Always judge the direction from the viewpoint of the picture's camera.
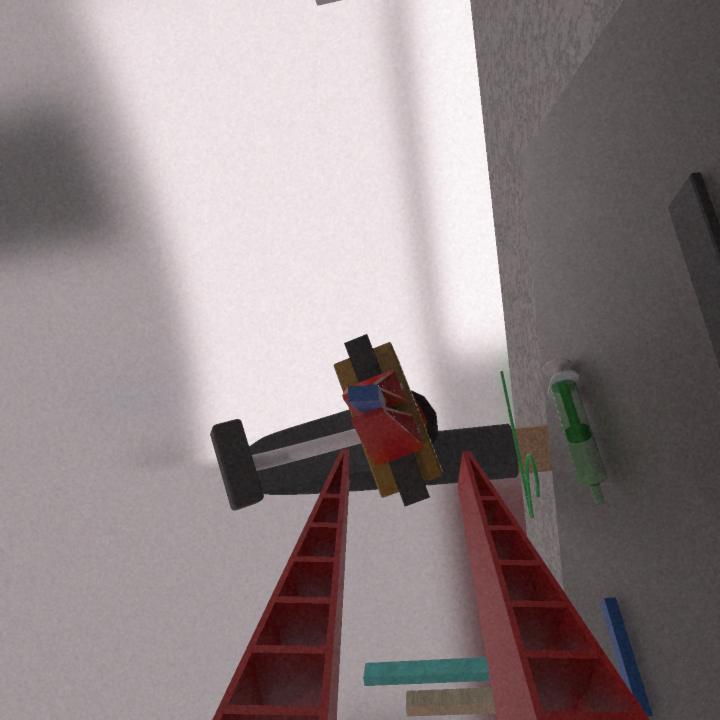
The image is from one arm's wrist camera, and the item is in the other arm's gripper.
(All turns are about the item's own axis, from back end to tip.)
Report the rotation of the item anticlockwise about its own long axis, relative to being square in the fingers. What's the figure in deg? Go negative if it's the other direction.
-18
